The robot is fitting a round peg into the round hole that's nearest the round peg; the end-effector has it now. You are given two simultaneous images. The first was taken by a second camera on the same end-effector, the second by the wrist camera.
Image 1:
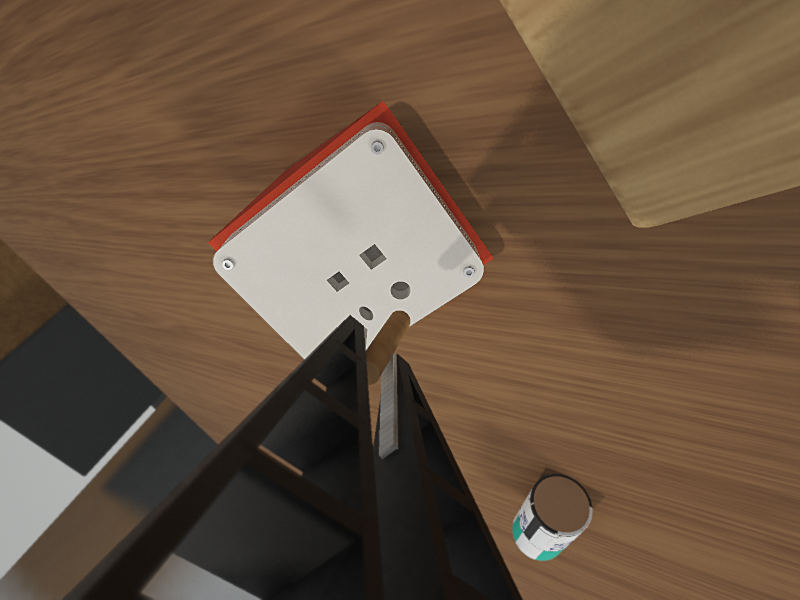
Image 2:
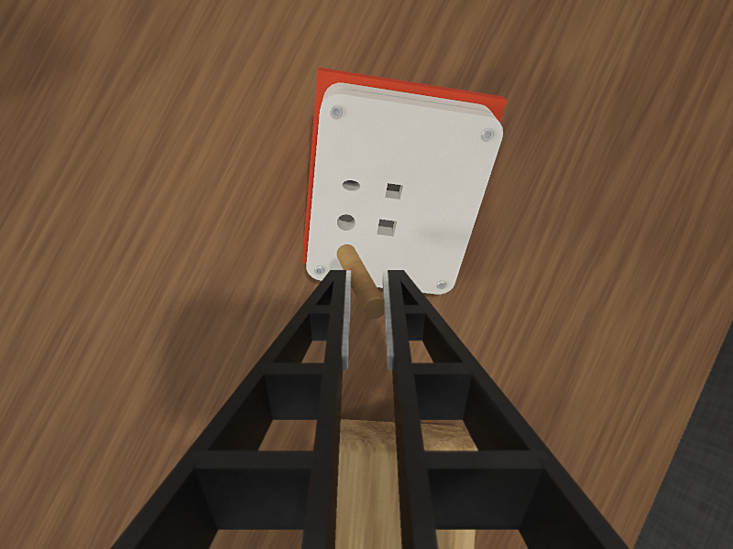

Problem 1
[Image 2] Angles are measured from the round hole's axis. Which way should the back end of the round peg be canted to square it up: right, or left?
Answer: It should be canted left.
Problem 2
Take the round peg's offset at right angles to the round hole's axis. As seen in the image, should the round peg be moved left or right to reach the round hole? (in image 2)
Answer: Left
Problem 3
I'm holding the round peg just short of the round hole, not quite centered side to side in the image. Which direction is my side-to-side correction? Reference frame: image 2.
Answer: Leftward.
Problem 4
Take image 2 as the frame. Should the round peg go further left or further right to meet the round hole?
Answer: left
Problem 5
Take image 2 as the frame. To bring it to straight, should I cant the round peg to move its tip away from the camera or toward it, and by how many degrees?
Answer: Tip toward the camera, 6.1°
